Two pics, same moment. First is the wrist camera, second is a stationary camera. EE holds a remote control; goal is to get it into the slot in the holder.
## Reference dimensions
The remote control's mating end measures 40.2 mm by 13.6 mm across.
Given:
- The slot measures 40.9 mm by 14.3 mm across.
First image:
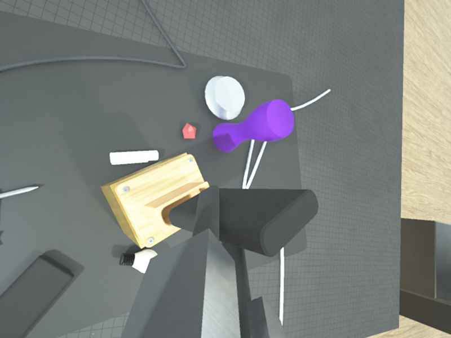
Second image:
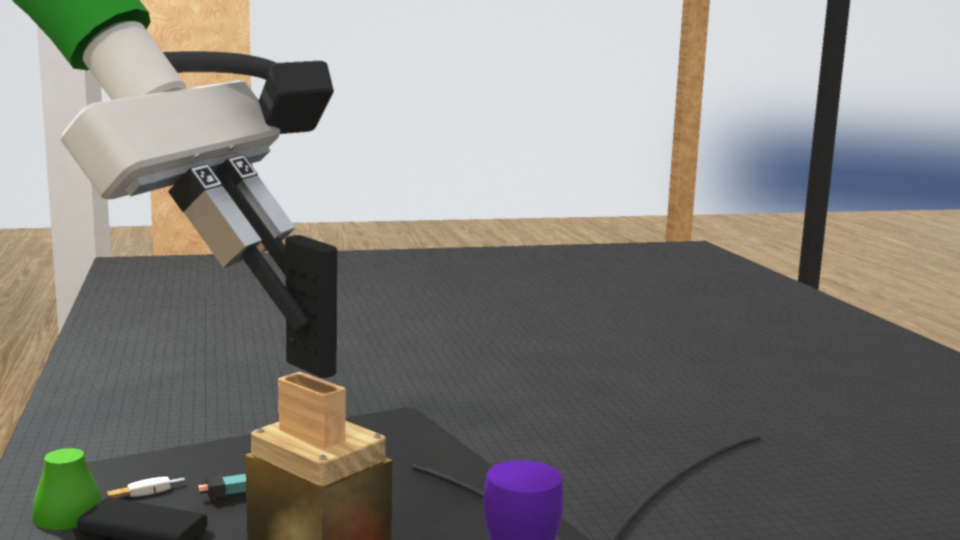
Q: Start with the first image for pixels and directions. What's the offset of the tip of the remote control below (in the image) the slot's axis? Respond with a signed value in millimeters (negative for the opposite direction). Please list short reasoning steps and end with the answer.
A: Tip at (193,206), slot at (187,205)
Gap along the axis ≈ 10.4 mm
Pushed straight in, it lands at (187,205)
Its miss has a component of 0.1 px down in the image
Scale that way ≈ 1.36 px/mm
Offset = 0.1 / 1.36 = 0.1 mm
=> 0.1
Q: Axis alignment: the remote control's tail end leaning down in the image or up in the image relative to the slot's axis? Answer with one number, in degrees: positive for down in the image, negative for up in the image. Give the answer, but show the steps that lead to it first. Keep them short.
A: Tip at (193,206)
50 mm back along its center line: (240,213)
If it were straight, that would be at (233,212)
The difference has a component of 0.0 px up in the image
At about 1.91 px/mm, that's 0.0 / 1.91 = 0.0 mm
Its tail end leans asin(0.0 / 50) = 0° that way
=> 0
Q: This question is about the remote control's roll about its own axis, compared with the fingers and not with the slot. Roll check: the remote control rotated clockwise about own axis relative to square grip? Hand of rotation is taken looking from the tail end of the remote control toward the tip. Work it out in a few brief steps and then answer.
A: Across its tip, its midline runs from (190,199) to (196,213)
Square in the fingers, that would run from (188,200) to (198,212)
So it's rolled about 15° clockwise
=> Yes
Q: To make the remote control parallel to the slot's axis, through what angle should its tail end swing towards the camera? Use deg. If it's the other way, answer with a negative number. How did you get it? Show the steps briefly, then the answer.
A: Tip at (193,206)
50 mm back along its center line: (240,213)
If it were straight, that would be at (233,212)
The difference has a component of 6.4 px away from the camera
At about 1.54 px/mm, that's 6.4 / 1.54 = 4.2 mm
Its tail end leans asin(4.2 / 50) = 5° that way, so its tip points towards the camera
=> 5
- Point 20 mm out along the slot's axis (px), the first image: (199,207)
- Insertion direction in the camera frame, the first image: [-0.52, 0.06, 0.85]
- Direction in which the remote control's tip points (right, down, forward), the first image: [-0.59, 0.05, 0.81]
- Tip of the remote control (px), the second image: (311,367)
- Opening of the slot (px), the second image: (311,383)
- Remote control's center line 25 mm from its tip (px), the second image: (311,331)
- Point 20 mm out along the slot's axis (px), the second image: (311,353)
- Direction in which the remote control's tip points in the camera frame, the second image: [-0.05, 0.95, 0.31]
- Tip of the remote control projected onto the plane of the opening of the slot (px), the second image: (311,383)
